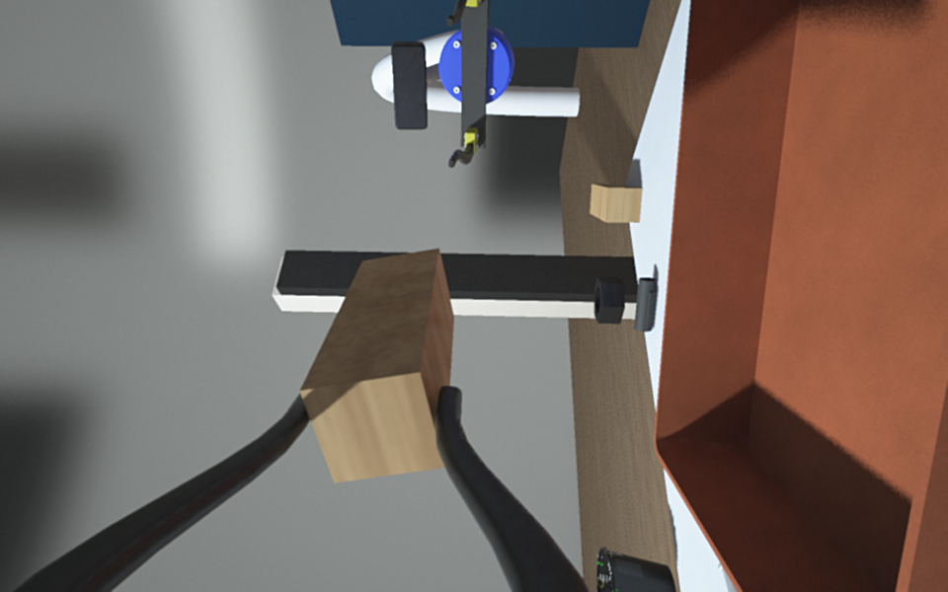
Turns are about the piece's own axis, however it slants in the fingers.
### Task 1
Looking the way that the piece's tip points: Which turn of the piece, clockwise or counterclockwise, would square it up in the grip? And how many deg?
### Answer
10 degrees clockwise

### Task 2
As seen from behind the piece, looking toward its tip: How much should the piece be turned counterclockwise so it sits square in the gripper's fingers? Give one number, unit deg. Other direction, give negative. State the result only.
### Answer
-10

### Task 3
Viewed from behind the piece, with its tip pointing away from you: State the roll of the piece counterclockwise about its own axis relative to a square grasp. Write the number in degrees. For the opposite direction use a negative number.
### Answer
10

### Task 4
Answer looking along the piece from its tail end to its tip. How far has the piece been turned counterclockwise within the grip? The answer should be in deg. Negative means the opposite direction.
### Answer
10
